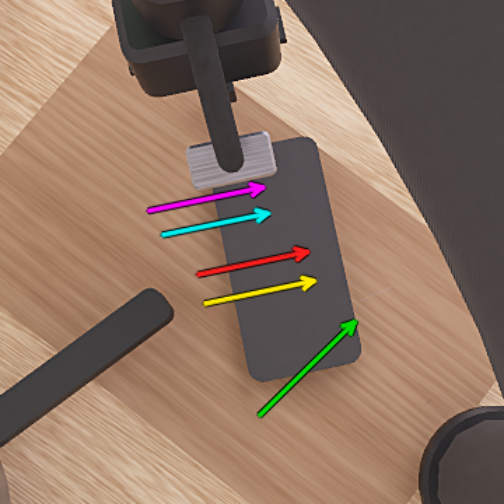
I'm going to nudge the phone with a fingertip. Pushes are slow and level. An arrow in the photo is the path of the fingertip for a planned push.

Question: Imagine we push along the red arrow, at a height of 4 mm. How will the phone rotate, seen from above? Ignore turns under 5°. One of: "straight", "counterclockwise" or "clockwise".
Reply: straight
